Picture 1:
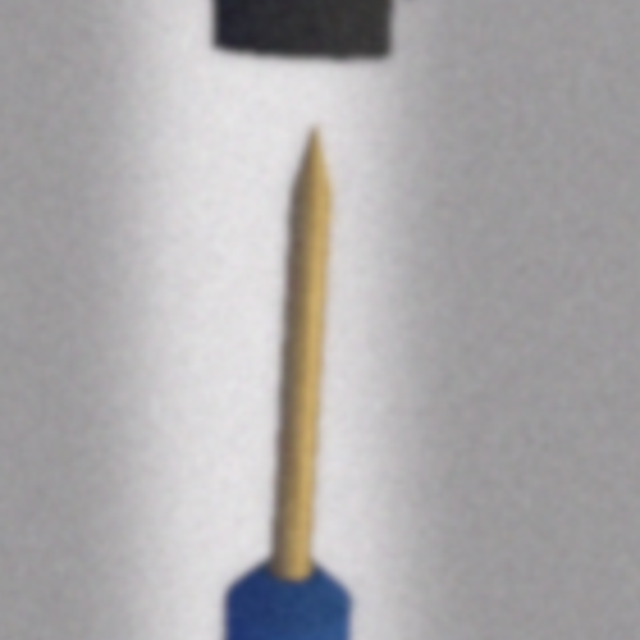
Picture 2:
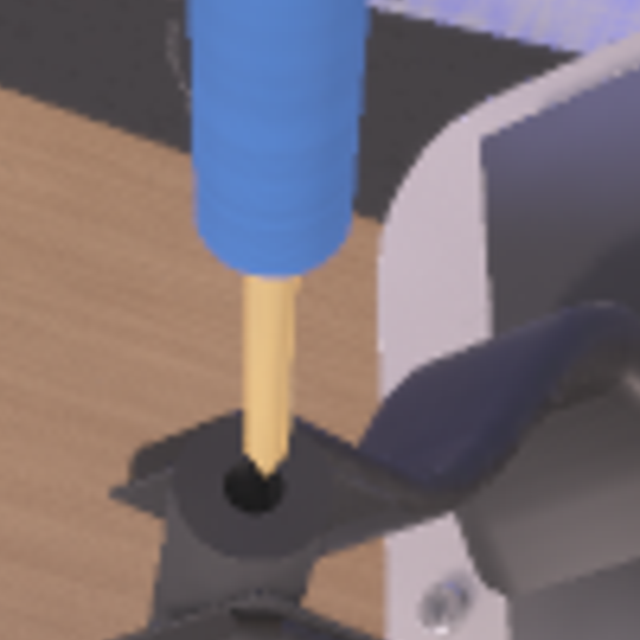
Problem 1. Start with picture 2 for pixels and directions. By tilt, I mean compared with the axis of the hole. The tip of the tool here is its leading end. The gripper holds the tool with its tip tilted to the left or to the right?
The tip is tilted to the right.
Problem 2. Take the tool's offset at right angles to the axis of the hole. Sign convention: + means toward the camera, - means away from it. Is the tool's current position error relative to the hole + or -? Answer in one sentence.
The error is +.
